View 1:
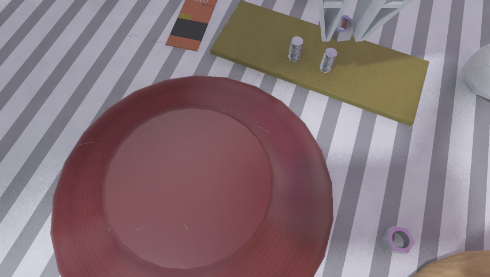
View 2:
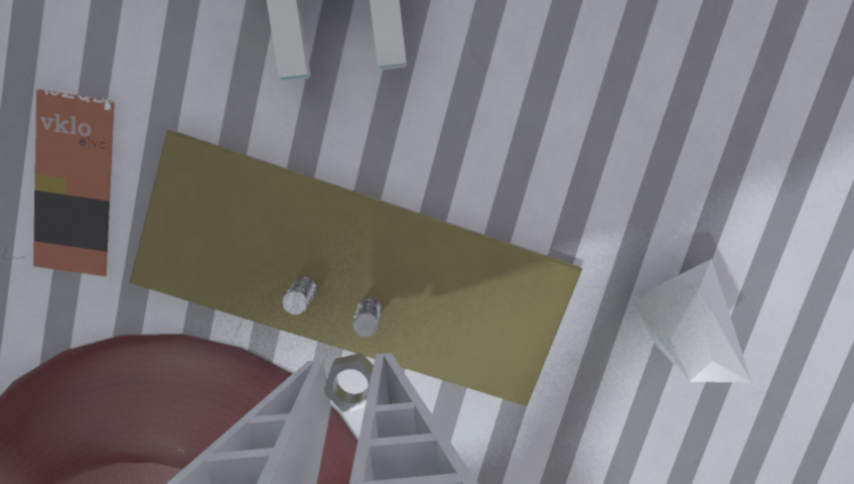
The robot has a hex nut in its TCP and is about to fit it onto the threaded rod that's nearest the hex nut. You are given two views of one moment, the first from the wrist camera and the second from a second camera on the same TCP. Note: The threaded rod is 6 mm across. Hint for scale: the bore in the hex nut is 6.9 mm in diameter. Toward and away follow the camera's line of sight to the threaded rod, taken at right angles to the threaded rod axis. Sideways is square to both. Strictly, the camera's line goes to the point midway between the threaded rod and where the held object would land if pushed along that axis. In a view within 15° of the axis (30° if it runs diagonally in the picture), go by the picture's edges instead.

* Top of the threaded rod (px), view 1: (331, 52)
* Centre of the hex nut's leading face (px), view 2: (354, 377)
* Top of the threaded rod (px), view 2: (365, 325)

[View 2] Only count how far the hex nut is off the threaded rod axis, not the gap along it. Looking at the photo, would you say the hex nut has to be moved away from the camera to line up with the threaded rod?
No

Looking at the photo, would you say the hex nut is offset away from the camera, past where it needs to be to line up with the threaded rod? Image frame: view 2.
Yes
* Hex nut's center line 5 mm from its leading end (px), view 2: (350, 386)
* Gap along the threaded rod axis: 17.6 mm
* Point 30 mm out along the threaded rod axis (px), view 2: (350, 382)
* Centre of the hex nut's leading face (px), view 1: (339, 33)
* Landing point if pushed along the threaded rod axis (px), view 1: (329, 60)
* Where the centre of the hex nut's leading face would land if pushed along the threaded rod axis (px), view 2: (362, 344)
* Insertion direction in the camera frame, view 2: [-0.02, -0.20, 0.98]
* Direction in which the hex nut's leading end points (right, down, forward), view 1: [0.02, 0.50, 0.87]
